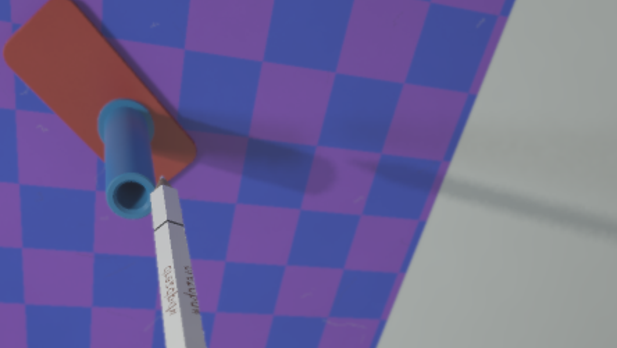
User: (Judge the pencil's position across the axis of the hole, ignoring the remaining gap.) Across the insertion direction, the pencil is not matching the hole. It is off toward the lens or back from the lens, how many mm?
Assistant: Toward the lens, 6 mm.
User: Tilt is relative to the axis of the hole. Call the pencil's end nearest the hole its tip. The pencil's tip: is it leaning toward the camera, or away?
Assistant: away
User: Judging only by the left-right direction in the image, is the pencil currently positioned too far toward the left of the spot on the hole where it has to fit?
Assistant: No
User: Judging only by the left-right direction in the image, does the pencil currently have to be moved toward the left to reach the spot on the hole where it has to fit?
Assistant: Yes
